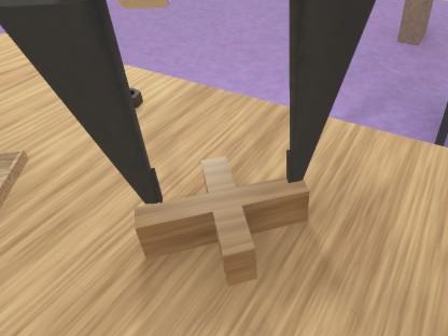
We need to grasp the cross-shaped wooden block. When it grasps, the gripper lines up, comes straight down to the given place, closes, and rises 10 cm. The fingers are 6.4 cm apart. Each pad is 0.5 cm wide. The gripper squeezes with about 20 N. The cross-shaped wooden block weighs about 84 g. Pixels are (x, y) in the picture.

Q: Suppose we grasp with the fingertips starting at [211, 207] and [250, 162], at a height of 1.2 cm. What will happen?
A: A finger hits the cross-shaped wooden block on the way in.
